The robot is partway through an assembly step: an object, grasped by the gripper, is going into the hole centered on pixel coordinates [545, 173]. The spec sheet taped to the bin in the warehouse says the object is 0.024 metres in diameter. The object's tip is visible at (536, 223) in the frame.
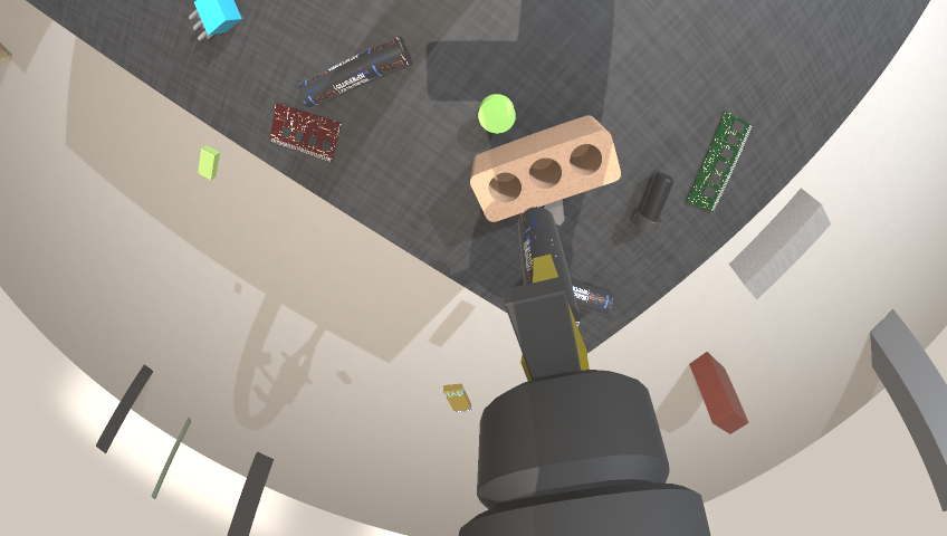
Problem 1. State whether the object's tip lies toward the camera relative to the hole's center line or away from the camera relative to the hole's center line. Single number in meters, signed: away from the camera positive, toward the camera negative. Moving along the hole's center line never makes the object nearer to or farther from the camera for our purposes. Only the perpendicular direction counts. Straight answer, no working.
0.0136
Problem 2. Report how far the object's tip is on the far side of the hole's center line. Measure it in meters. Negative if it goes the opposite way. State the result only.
0.0136
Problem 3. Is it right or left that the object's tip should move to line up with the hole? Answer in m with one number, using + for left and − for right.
-0.0148
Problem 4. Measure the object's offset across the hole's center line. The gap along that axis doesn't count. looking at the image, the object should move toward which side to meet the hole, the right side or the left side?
the right side
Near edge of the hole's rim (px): (541, 158)
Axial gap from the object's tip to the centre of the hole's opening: 0.0435 m
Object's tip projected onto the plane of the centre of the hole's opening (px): (530, 194)
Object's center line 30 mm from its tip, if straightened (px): (541, 249)
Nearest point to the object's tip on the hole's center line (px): (554, 199)
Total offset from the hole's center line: 0.0202 m
